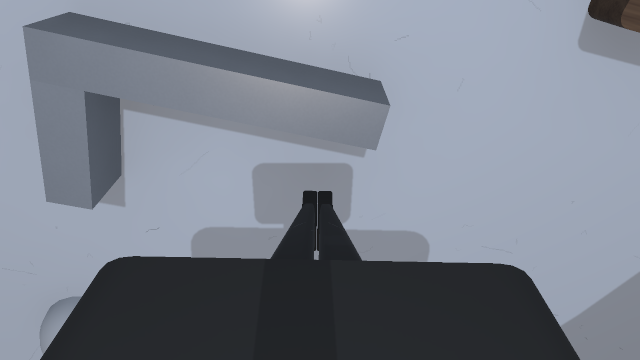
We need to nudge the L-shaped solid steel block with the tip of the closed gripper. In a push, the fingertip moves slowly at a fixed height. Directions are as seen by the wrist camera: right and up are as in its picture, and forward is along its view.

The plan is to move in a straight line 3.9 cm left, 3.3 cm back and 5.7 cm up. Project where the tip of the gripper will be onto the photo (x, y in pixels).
(193, 24)

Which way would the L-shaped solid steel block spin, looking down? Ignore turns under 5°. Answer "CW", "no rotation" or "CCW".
CCW
